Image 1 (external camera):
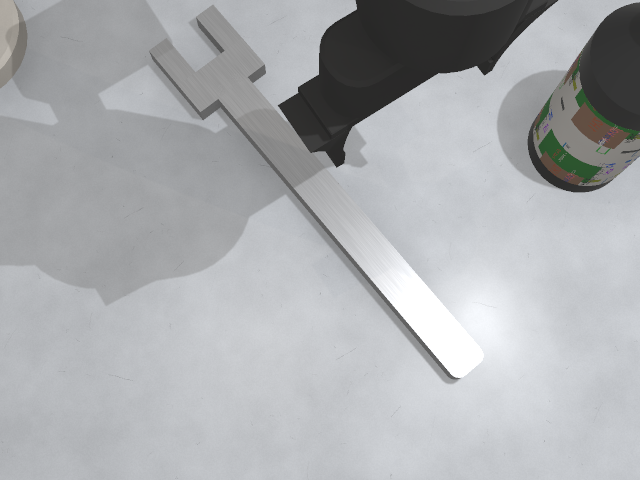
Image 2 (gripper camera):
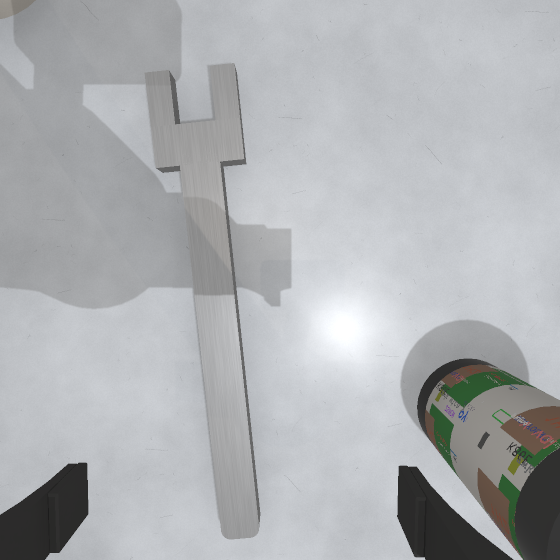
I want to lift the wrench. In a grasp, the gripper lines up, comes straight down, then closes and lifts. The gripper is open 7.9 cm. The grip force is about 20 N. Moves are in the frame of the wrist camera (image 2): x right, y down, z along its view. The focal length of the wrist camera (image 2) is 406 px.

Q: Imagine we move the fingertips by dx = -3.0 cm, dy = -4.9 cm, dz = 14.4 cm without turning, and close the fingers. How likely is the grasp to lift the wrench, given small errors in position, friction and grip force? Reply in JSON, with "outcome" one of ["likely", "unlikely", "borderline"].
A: {"outcome": "borderline"}

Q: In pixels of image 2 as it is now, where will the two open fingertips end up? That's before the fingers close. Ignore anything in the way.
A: (150, 286) and (279, 287)

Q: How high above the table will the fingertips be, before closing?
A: 1.3 cm

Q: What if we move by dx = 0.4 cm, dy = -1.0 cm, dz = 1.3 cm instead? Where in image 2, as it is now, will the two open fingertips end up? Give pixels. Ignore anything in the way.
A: (123, 428) and (396, 430)

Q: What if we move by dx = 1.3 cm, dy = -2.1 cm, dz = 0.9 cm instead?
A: (151, 395) and (435, 398)

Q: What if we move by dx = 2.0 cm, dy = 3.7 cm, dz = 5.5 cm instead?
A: (205, 509) and (407, 511)

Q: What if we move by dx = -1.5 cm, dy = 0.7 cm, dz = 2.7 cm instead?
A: (81, 467) and (325, 469)

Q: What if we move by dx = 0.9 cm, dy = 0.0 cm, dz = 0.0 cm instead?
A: (123, 486) and (432, 489)

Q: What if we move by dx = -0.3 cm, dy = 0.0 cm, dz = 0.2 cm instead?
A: (79, 483) and (381, 486)
